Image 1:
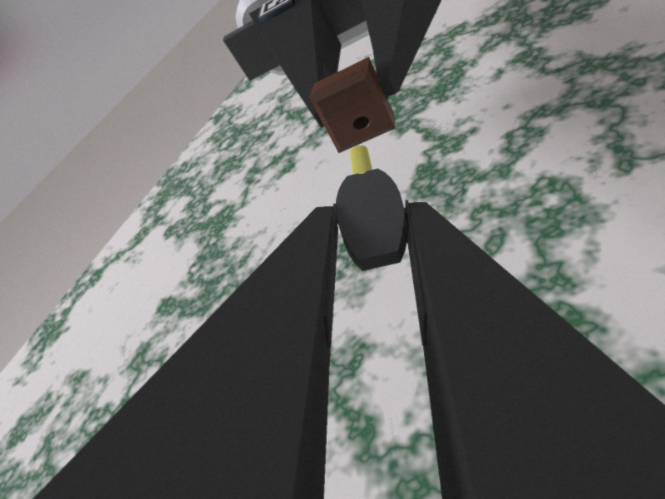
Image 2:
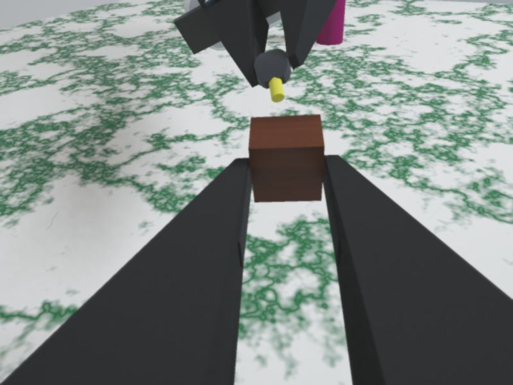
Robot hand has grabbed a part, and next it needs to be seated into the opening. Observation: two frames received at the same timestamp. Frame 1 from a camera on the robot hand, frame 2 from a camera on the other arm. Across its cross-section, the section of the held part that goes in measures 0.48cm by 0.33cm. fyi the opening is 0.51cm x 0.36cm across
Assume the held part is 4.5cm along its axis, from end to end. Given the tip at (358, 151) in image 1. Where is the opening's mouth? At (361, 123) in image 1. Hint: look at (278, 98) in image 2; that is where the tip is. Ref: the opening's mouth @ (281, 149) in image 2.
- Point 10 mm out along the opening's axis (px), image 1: (360, 135)
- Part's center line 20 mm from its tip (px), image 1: (366, 191)
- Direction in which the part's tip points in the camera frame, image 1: [-0.05, -0.61, 0.79]
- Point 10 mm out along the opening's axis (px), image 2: (281, 129)
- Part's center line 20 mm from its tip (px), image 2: (274, 76)
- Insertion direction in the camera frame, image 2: [-0.04, 0.70, -0.71]
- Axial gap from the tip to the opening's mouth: 26.1 mm
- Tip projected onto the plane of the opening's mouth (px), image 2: (278, 144)
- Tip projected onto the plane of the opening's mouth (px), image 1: (361, 116)

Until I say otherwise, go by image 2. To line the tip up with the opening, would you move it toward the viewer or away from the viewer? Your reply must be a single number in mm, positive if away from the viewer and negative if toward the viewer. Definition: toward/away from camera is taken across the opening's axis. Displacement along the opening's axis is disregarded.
+1.8

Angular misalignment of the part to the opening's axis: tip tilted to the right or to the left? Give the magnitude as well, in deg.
Right, 5°

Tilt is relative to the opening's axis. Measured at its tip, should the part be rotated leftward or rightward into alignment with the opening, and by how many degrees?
Leftward, 5°

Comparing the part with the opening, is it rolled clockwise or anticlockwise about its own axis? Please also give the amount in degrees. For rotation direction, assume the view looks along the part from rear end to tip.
Clockwise, 13°

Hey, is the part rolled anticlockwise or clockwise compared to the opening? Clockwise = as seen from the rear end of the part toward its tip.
Clockwise

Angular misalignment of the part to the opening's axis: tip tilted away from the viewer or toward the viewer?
Toward

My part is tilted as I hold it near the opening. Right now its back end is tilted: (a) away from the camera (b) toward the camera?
a
